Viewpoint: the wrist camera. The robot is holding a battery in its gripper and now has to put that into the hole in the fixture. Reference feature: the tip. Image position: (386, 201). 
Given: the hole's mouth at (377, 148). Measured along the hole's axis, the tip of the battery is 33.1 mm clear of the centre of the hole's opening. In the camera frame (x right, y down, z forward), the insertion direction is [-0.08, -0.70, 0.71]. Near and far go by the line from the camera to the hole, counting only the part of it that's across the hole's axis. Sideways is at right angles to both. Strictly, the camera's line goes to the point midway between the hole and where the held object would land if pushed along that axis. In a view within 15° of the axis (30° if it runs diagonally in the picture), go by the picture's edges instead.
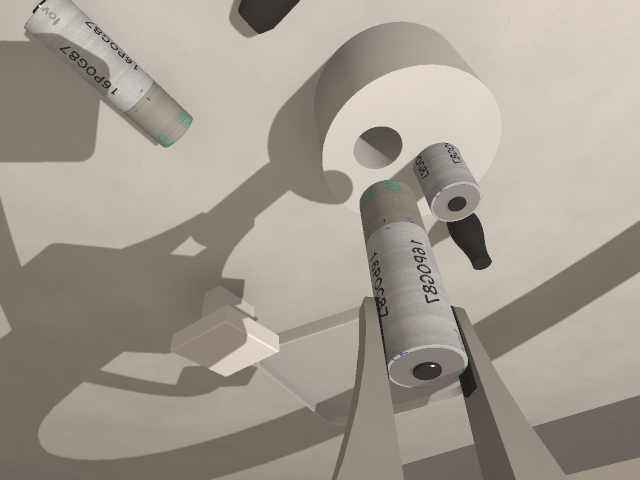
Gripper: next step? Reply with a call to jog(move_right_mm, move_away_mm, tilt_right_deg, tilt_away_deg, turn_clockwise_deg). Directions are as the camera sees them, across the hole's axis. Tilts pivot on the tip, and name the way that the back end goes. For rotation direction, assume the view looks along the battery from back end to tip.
jog(3.2, -1.5, 2, 3, 0)
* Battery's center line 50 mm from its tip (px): (411, 306)
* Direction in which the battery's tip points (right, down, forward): [-0.03, -0.68, 0.73]
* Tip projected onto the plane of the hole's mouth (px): (371, 153)
